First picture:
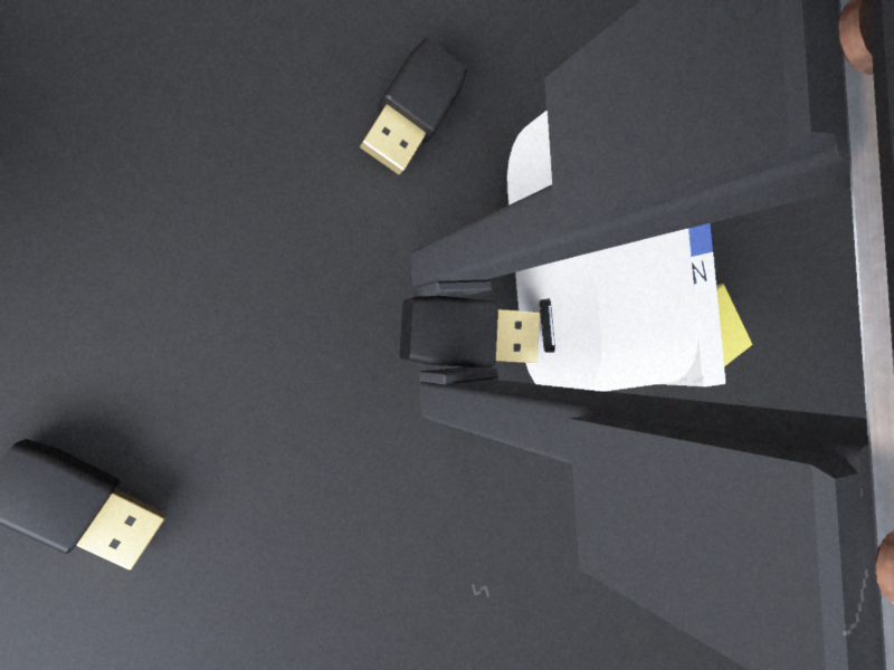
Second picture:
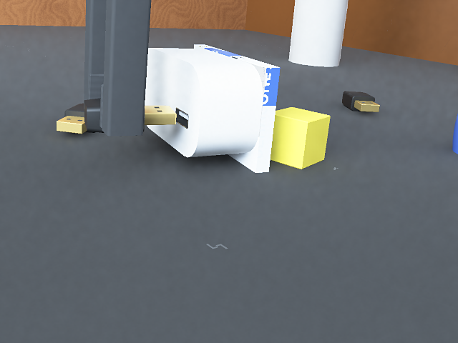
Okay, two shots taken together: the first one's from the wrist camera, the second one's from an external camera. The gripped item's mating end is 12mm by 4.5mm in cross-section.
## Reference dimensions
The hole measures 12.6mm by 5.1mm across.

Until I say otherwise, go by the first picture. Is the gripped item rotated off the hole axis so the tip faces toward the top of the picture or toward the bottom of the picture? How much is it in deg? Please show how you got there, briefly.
Tip at [534, 338]
30 mm back along its center line: [415, 329]
If it were straight, that would be at [416, 349]
The difference has a component of 19.9 px toward the top of the picture
At about 4.46 px/mm, that's 19.9 / 4.46 = 4.5 mm
Its rear end leans asin(4.5 / 30) = 9° that way, so its tip points toward the bottom of the picture
=> Down, 9 deg

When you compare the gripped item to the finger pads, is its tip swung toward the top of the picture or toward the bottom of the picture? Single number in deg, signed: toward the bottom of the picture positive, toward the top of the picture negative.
8

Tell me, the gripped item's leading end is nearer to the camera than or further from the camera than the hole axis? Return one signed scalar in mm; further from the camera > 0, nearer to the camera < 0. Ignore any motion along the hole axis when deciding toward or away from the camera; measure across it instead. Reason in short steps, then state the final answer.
The first picture: tip at [534, 338], hole at [547, 325]
The second picture: tip at [172, 114], hole at [181, 117]
Let g be the gap along the axis, d the offset away from the first picture's camera, and s the offset downward in the first picture
s ≈ 2.7 mm
In the first picture it looks 3.3 mm out along the axis: 0.87 g + 0.5 d - 0.01 s = 3.3
In the second picture it looks -1.3 mm across the axis (down is positive): 0.97 d + 0.26 s = -1.3
Solving: g = 5.0 mm, d = -2.1 mm
=> -2.1

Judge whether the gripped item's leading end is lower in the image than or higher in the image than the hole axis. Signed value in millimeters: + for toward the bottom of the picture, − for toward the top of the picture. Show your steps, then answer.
Tip at [534, 338], hole at [547, 325]
Gap along the axis ≈ 5.0 mm
Pushed straight in, it lands at [552, 336]
Its miss has a component of 11.0 px toward the bottom of the picture
Scale that way ≈ 4.07 px/mm
Offset = 11.0 / 4.07 = 2.7 mm
=> 2.7
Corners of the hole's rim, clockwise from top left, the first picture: [540, 301], [550, 299], [555, 350], [544, 351]
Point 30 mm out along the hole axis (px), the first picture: [432, 335]
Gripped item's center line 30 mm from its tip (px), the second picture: [91, 115]
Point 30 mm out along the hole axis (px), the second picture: [105, 121]
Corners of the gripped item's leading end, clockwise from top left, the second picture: [169, 105], [176, 113], [176, 125], [169, 116]
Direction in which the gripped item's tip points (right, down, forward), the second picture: [0.94, -0.04, 0.33]
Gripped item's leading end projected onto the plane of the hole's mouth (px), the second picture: [184, 114]

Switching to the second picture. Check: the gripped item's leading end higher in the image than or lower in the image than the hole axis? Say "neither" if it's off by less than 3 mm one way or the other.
neither

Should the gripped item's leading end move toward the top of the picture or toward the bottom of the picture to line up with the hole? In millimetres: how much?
Down, 1.3 mm

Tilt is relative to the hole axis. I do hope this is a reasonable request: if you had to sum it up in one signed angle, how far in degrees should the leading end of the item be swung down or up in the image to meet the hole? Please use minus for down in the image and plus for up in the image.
+2°
